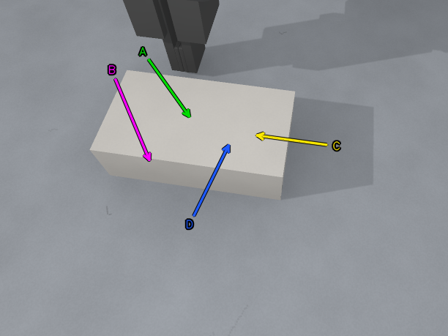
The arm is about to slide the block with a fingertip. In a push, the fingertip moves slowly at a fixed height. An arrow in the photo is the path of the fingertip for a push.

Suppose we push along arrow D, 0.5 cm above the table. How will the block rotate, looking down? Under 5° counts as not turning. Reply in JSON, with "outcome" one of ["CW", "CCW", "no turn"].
{"outcome": "CCW"}
